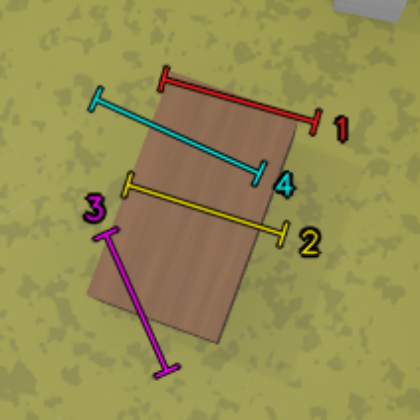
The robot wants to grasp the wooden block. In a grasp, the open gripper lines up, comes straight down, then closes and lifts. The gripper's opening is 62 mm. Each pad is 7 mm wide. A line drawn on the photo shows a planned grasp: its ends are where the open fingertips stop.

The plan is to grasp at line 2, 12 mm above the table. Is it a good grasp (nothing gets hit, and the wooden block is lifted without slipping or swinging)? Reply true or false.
true
